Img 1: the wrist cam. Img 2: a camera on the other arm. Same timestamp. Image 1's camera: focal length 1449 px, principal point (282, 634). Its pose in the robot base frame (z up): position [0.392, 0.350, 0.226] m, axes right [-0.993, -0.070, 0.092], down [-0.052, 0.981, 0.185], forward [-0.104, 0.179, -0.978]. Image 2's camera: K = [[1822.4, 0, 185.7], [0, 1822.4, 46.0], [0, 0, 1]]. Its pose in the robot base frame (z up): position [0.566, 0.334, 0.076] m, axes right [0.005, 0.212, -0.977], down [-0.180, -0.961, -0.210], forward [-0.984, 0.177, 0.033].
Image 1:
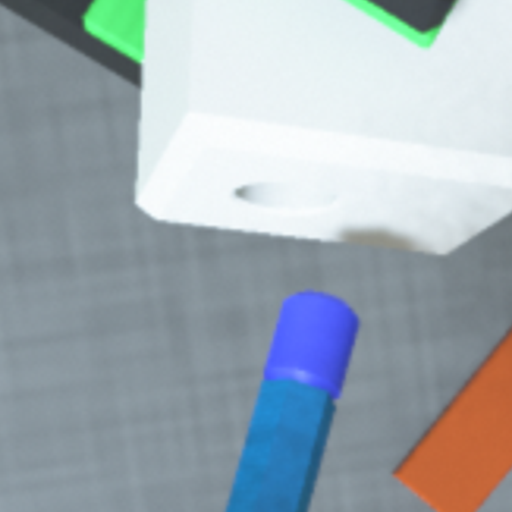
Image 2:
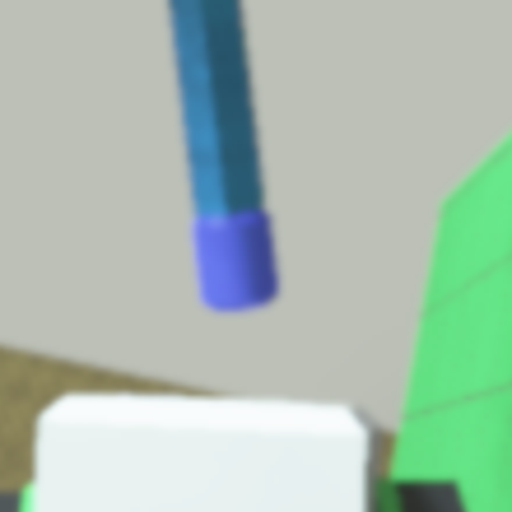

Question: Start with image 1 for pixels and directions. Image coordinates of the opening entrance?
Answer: (285, 198)

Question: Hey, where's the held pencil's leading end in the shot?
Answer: (323, 305)

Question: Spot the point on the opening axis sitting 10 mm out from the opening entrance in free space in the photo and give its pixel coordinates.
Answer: (280, 296)

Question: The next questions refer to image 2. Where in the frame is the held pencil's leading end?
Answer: (241, 305)

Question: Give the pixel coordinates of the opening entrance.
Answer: (216, 402)

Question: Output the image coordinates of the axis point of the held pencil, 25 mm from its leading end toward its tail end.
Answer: (213, 68)

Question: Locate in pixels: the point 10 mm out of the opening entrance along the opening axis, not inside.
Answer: (220, 303)

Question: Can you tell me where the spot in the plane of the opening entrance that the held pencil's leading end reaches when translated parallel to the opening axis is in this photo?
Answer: (238, 403)

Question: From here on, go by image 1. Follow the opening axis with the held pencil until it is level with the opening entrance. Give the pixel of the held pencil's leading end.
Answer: (328, 209)

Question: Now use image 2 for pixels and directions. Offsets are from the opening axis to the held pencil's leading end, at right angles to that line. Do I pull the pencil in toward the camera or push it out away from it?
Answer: Pull it in toward the camera, 4.9 mm.

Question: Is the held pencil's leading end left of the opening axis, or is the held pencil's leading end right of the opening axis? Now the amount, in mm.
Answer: right, 2.2 mm

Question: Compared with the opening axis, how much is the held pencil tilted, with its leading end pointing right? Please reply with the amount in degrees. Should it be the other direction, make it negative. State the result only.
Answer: 8.9

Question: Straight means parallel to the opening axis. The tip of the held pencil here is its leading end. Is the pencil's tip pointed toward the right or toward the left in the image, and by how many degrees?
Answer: Toward the right, 8.9°

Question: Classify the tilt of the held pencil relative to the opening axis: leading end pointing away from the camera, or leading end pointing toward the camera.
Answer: away

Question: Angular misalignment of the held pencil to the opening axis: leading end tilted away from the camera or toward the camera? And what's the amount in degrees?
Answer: away, 13.3°
